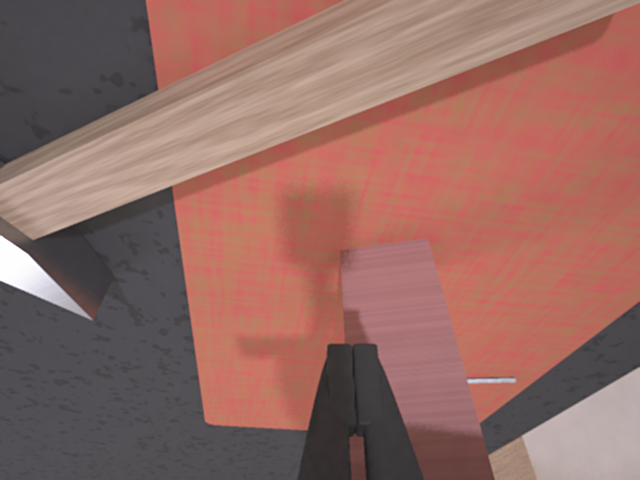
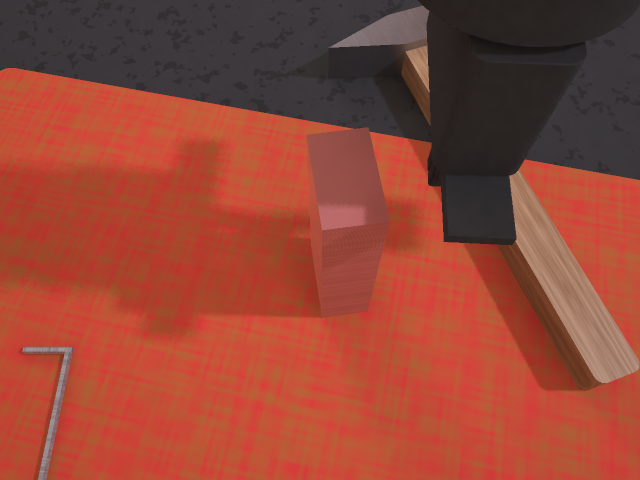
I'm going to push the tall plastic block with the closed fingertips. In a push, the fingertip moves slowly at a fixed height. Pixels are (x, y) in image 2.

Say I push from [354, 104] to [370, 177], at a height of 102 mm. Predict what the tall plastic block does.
It starts to tip over.
